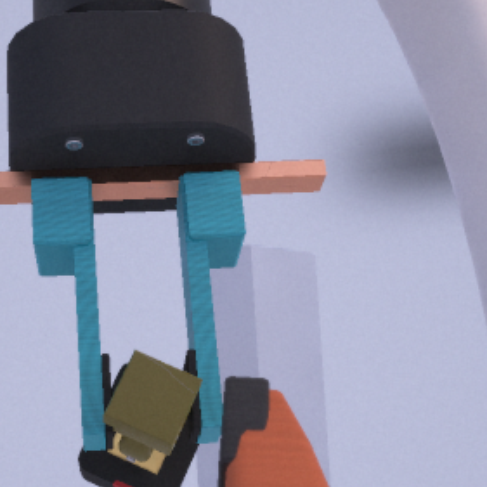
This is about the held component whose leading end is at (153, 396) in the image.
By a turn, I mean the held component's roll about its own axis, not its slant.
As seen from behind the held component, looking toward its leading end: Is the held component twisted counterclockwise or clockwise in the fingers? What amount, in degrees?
counterclockwise, 28°
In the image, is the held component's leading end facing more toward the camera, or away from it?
toward
